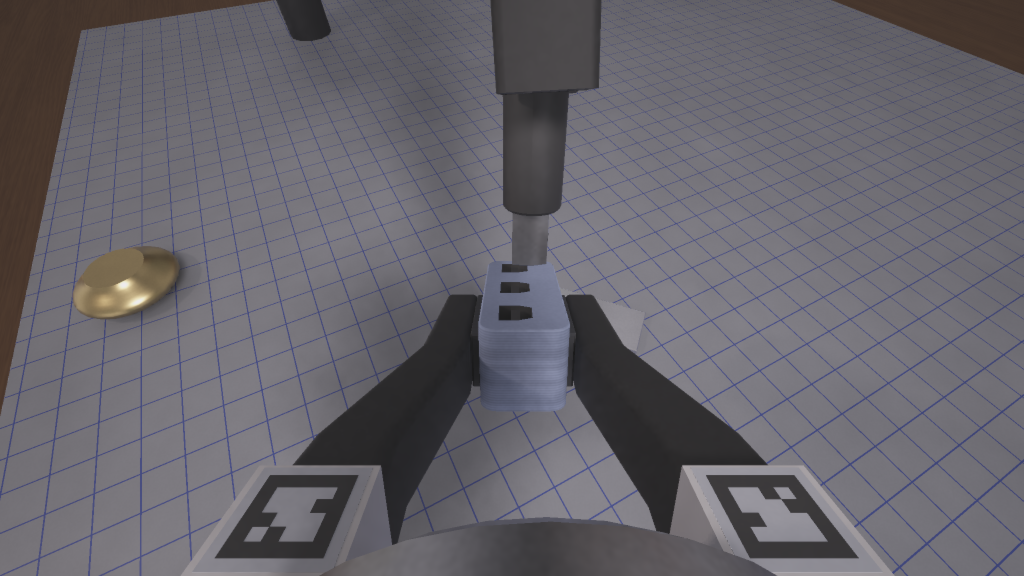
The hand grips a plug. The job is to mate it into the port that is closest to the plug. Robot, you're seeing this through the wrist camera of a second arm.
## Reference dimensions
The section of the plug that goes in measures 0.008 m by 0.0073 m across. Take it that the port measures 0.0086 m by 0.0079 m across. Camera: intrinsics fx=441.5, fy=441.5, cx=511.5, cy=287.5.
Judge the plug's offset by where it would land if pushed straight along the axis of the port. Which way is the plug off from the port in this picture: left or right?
right
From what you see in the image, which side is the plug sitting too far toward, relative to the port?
The right
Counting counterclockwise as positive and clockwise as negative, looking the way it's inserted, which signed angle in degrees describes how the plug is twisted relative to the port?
-6°
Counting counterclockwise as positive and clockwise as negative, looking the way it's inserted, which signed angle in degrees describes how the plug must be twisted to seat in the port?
6°
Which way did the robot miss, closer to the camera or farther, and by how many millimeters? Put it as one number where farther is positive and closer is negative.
-2 mm
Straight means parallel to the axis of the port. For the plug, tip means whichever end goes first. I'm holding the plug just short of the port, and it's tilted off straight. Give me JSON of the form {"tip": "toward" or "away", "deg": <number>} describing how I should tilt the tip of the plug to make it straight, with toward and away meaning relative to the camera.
{"tip": "toward", "deg": 9}
